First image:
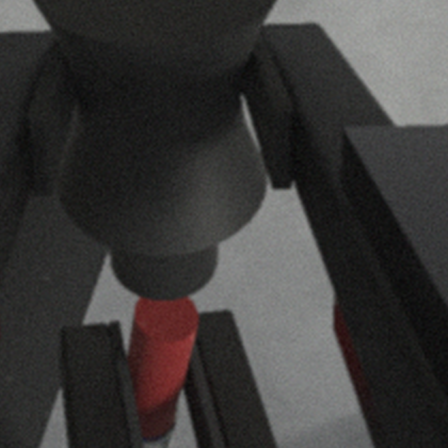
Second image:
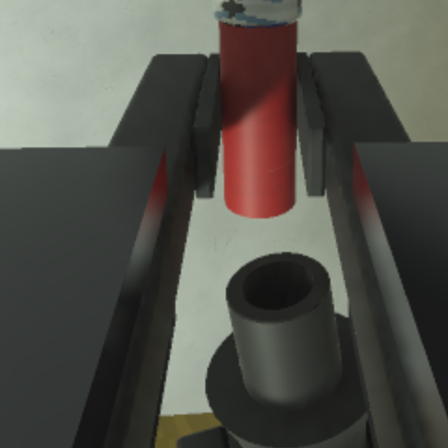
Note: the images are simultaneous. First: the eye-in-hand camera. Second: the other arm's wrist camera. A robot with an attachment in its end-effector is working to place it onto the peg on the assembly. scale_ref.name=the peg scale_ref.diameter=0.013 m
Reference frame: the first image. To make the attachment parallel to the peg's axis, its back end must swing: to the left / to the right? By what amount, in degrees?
8° right
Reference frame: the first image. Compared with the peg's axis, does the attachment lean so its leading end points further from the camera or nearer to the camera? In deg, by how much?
2° further
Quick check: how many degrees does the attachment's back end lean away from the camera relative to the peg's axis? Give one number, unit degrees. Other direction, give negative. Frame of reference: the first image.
-2
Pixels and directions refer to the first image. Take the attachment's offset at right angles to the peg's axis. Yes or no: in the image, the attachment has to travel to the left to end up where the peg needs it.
No
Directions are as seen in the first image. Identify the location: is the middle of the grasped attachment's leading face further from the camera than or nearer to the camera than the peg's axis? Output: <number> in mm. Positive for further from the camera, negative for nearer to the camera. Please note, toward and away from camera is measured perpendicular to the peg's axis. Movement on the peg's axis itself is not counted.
-1.7
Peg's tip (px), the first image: (166, 313)
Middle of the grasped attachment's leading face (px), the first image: (163, 256)
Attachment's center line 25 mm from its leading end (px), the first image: (161, 155)
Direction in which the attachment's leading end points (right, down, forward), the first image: [0.03, 0.83, 0.55]
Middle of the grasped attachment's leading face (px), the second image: (277, 284)
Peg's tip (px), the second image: (260, 199)
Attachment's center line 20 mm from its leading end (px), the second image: (291, 365)
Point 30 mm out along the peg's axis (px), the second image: (261, 333)
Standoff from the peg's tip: 18.0 mm
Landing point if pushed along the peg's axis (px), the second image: (277, 200)
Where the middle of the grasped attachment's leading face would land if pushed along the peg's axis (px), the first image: (152, 317)
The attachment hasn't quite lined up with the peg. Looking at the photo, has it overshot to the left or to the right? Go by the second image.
It has overshot to the right.
